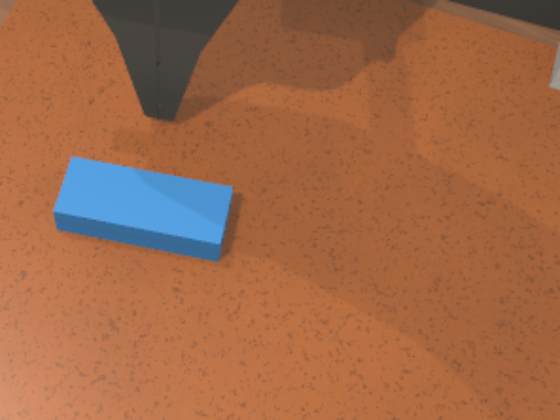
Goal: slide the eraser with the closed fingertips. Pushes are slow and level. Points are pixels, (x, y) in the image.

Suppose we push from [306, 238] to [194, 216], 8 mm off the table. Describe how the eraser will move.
It slides along with almost no turn.
